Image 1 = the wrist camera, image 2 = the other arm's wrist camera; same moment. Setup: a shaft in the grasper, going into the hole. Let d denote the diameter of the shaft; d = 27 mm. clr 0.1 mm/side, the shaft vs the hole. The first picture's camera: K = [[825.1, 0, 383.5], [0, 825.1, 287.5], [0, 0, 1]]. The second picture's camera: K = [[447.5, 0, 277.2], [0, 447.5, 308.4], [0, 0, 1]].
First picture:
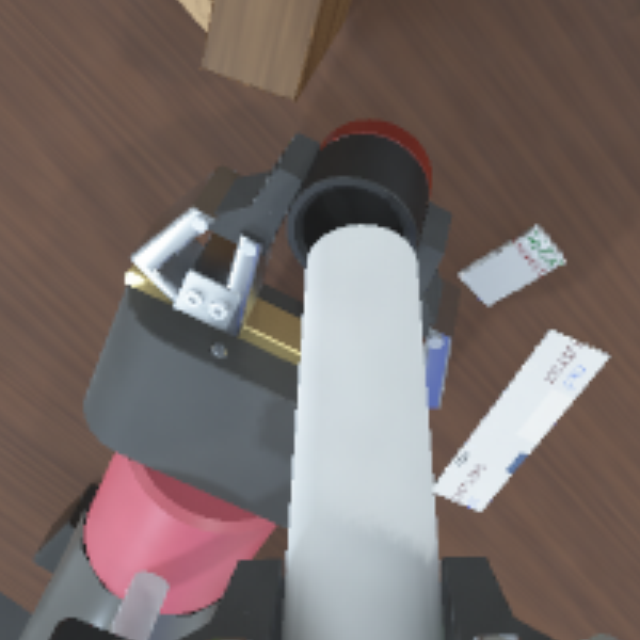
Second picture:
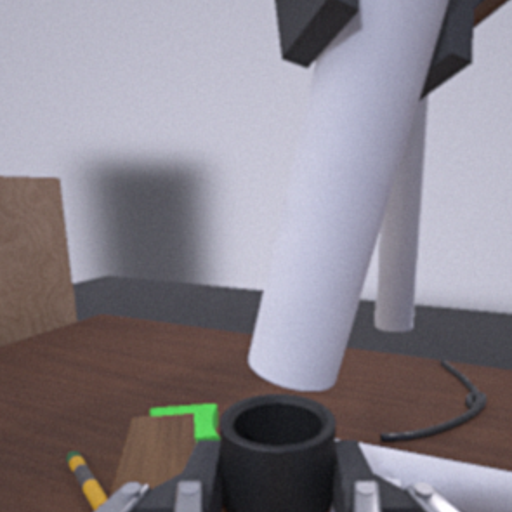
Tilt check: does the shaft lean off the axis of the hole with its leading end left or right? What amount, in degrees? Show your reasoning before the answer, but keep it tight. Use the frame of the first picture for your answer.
Leading end at (362, 267)
50 mm back along its center line: (362, 436)
If it were straight, that would be at (317, 408)
The difference has a component of 52.3 px right
At about 5.04 px/mm, that's 52.3 / 5.04 = 10.4 mm
Its back end leans asin(10.4 / 50) = 12° that way, so its leading end points left
Answer: left, 12 deg
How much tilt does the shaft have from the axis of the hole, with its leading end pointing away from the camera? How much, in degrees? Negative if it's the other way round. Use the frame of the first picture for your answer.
-6
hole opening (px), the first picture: (351, 237)
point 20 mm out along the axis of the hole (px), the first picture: (335, 280)
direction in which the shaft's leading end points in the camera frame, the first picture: [-0.02, -0.70, 0.72]
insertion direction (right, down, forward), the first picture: [0.15, -0.57, 0.80]
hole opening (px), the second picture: (277, 418)
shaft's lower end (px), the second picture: (292, 367)
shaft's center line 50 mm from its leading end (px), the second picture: (335, 203)
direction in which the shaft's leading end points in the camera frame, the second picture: [-0.22, 0.93, 0.30]
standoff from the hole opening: 15.0 mm
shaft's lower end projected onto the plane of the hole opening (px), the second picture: (291, 412)
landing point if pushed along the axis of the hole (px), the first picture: (372, 235)
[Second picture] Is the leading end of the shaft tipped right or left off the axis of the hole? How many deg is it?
left, 13 deg
